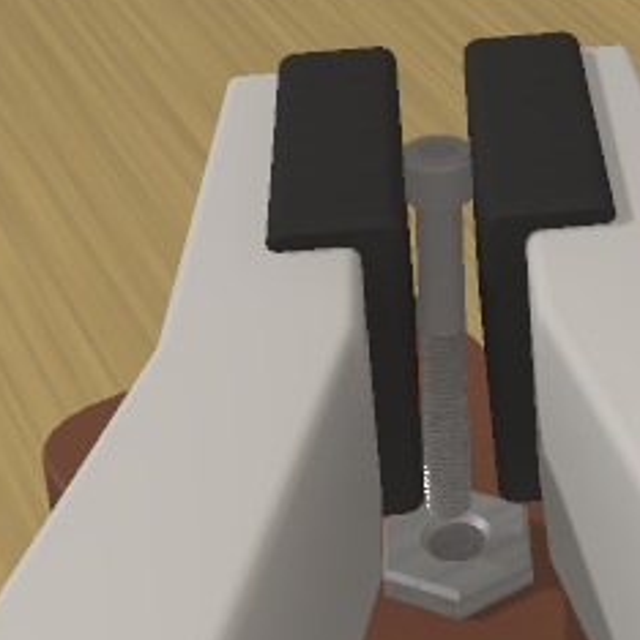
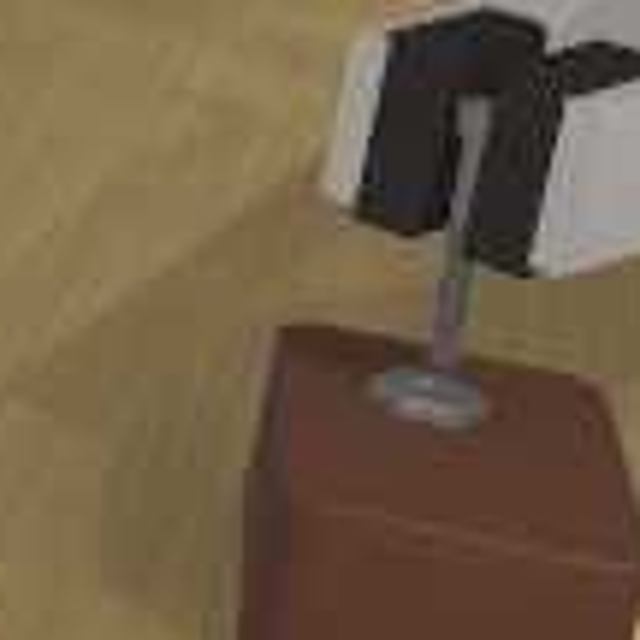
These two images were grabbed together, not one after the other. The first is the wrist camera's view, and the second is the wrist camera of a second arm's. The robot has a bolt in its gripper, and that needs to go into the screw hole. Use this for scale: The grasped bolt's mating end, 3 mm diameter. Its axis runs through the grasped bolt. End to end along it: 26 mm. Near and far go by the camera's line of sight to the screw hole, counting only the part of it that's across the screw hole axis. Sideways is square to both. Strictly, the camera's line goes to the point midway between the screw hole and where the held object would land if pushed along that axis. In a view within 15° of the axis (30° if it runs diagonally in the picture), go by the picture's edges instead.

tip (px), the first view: (448,506)
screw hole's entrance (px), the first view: (456,536)
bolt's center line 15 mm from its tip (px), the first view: (441,302)
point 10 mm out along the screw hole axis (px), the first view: (446,408)
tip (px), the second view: (442,358)
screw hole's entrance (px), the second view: (429,387)
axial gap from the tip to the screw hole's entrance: 3.1 mm
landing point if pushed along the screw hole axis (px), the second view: (435,387)
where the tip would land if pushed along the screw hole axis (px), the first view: (451,544)

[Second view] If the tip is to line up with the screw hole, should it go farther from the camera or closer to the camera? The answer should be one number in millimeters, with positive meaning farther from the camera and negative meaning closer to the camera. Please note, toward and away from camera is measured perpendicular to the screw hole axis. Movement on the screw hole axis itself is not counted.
-0.5

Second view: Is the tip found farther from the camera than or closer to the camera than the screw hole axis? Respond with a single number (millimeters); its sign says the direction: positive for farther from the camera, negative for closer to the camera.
0.5

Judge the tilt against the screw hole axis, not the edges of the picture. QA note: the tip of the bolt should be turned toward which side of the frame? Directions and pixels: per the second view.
Left

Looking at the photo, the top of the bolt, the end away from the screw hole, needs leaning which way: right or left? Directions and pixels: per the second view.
right
